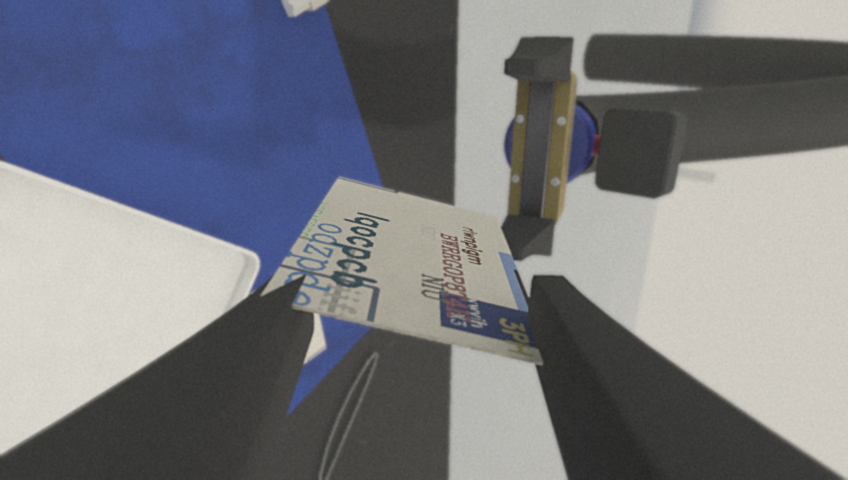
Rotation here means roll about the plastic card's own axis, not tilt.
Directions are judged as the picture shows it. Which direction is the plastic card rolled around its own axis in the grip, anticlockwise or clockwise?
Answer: Clockwise
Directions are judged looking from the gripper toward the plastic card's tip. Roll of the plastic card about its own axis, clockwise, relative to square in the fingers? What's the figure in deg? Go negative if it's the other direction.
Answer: 14
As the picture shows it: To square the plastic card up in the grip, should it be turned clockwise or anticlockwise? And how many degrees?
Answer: 14° anticlockwise
